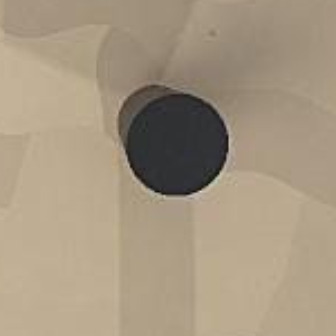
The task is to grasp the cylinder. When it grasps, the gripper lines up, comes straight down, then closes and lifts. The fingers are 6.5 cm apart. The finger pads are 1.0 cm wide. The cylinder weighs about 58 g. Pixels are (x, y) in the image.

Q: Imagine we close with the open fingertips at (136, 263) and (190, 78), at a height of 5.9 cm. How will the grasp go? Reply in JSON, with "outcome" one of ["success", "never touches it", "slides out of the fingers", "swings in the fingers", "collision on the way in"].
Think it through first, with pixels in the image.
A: Way in: clear.
The fingers overlap it by 2.9 cm from their tips.
Width at the pads: 3.4 cm
Once gripped, the pads press on it head-on.
Weight: about 58 g
Center of mass: (164, 132), 0.2 cm horizontally from the middle of where it's gripped
The pads can hold that.
Answer: {"outcome": "success"}
